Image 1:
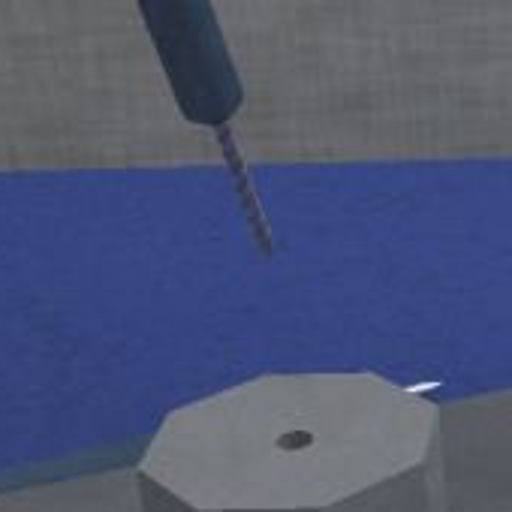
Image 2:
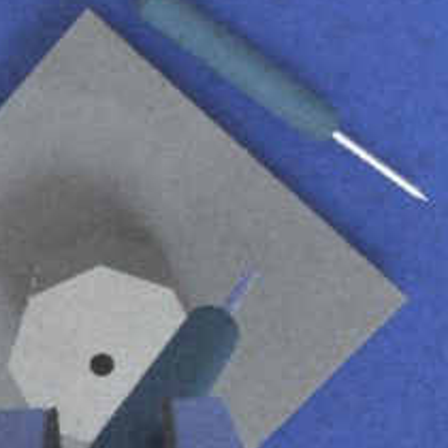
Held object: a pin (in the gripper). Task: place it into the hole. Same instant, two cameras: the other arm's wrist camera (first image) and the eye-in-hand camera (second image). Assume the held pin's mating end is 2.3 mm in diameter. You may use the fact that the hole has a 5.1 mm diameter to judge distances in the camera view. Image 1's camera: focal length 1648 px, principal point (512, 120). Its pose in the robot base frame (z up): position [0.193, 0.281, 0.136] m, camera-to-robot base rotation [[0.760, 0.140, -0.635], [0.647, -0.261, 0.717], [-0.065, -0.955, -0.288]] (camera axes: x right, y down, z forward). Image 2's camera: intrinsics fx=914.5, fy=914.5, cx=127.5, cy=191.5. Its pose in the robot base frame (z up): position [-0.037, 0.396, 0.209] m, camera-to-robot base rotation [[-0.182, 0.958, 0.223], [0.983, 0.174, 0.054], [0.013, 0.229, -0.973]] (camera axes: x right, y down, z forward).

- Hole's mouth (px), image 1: (294, 440)
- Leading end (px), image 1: (272, 258)

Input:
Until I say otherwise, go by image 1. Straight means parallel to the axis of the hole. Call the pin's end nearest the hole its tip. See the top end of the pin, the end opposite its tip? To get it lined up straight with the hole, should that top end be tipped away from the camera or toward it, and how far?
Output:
Away from the camera, 19 degrees.

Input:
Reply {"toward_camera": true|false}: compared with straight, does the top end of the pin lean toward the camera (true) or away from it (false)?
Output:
{"toward_camera": true}
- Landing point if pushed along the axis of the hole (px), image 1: (280, 327)

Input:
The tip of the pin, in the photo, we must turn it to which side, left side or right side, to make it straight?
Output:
left

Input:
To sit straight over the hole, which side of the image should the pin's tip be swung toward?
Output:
Left
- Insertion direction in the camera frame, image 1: [0.07, 0.96, 0.29]
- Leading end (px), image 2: (255, 266)
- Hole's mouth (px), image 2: (101, 364)
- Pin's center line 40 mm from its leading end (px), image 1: (190, 44)
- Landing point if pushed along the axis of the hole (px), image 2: (246, 249)
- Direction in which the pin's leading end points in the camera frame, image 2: [0.35, -0.27, 0.90]
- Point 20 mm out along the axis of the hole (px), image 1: (278, 299)

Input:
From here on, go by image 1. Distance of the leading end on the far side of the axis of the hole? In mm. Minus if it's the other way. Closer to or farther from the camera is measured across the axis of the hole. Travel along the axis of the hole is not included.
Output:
+37.9
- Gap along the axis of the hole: 11.2 mm

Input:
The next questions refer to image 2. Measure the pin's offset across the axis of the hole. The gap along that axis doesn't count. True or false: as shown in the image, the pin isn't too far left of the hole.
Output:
True
